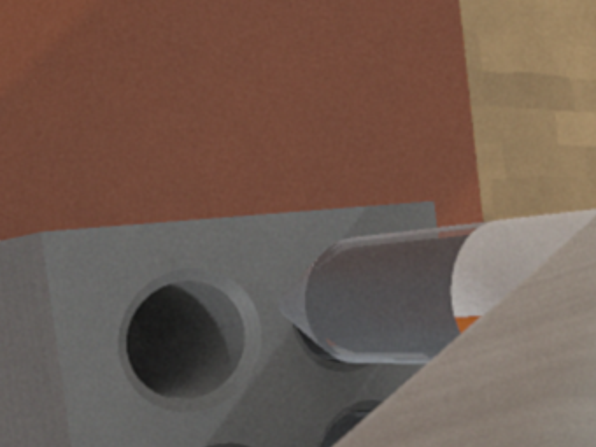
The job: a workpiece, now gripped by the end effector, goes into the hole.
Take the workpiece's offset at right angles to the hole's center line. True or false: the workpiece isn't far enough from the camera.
False
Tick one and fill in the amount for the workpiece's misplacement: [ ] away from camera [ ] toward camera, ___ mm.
Away from camera, 8.1 mm
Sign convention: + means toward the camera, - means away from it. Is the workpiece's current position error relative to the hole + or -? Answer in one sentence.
The error is -.
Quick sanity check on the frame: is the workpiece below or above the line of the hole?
Above
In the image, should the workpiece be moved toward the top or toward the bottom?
Bottom
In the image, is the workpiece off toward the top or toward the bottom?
Top
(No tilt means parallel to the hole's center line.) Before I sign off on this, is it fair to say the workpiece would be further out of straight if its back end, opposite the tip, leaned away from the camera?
Yes
